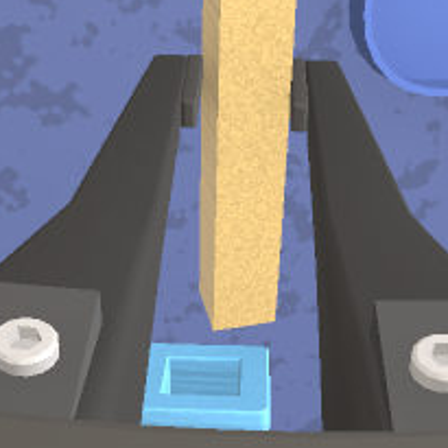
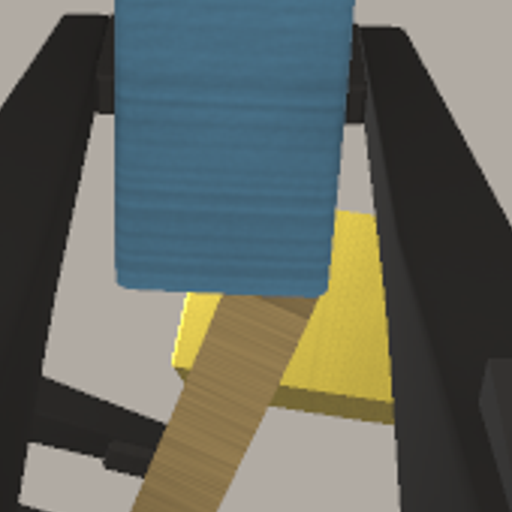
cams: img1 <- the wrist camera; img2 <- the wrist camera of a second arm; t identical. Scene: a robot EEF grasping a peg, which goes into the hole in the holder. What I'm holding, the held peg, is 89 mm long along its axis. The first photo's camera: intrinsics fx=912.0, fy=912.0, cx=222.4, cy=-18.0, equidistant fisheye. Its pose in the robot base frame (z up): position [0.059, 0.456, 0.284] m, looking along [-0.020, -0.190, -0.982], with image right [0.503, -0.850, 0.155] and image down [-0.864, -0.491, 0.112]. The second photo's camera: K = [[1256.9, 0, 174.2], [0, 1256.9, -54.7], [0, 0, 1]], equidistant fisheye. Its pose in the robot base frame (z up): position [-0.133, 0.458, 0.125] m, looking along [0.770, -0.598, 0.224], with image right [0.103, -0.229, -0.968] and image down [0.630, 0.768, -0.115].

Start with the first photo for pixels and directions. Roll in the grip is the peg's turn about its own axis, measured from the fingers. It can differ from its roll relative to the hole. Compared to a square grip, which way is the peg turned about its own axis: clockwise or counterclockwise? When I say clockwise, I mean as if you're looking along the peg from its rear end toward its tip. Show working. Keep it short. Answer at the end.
Across its tip, its midline runs from (206, 311) to (266, 302)
Square in the fingers, that would run from (205, 306) to (267, 308)
So it's rolled about 16° counterclockwise
Final answer: Counterclockwise
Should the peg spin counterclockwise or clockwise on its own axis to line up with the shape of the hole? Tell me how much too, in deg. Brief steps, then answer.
Across its tip, its midline runs from (206, 311) to (266, 302)
Matched to the hole, that would run from (205, 306) to (267, 308)
So it's rolled about 16° counterclockwise
Final answer: Clockwise, 16°
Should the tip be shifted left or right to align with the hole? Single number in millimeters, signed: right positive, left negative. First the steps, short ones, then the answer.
Tip at (236, 307), hole at (202, 375)
Gap along the axis ≈ 10.0 mm
Pushed straight in, it lands at (235, 356)
Its miss has a component of 33.3 px right
Scale that way ≈ 5.75 px/mm
Offset = 33.3 / 5.75 = 5.8 mm
Final answer: -5.8
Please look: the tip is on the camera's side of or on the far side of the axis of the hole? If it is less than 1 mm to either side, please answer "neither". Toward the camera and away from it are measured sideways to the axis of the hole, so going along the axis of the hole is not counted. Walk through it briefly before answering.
The first photo: tip at (236, 307), hole at (202, 375)
The second photo: tip at (278, 280), hole at (224, 236)
Let g be the gap along the axis, d the offset away from the first photo's camera, and s the offset to the right in the first photo
s ≈ 5.8 mm
In the first photo it looks 12.0 mm out along the axis: 0.86 g + 0.51 d - 0.01 s = 12.0
In the second photo it looks 6.9 mm across the axis (right is positive): 1.0 d + 0.04 s = 6.9
Solving: g = 10.1 mm, d = 6.7 mm
Final answer: Far side
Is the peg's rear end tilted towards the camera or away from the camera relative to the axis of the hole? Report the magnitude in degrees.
Towards, 15°
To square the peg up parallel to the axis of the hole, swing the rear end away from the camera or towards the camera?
Away
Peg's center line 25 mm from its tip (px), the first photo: (241, 190)
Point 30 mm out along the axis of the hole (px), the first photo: (202, 215)
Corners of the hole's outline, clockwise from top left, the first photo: (169, 356), (239, 358), (237, 394), (163, 392)
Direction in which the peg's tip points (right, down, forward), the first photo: [-0.02, 0.93, 0.37]
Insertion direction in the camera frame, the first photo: [-0.01, 0.99, 0.11]
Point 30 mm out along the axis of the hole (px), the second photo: (214, 426)
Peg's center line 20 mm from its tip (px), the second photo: (228, 392)
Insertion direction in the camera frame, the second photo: [0.02, -0.93, -0.36]
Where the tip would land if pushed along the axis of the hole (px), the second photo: (284, 212)
